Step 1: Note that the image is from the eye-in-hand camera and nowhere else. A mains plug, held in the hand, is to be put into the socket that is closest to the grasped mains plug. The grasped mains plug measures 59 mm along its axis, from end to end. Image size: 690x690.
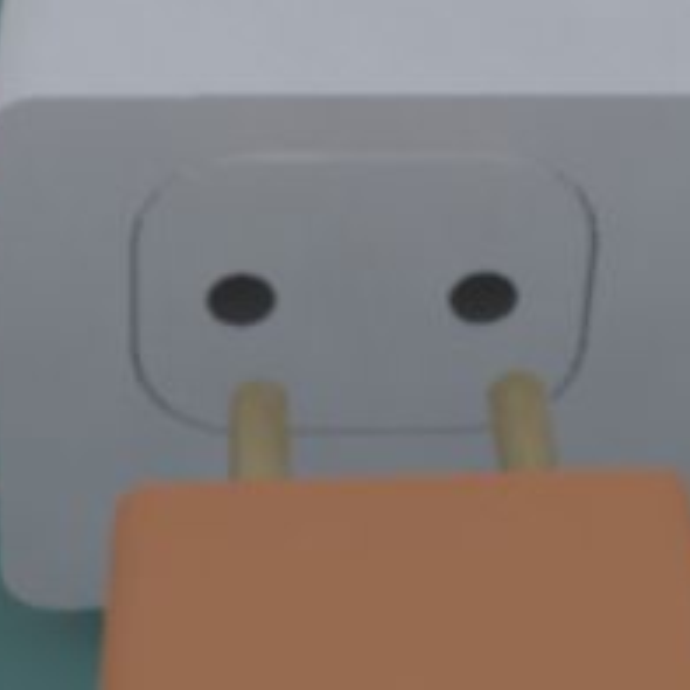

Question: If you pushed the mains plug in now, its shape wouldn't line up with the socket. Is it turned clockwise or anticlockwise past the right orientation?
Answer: It's turned anticlockwise past it.

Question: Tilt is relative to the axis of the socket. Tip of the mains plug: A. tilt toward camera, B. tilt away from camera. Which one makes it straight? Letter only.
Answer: A

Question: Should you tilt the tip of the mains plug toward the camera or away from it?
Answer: toward

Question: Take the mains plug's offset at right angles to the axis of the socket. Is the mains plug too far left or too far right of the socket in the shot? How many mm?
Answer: Right, 1.3 mm

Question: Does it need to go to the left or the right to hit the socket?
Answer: left
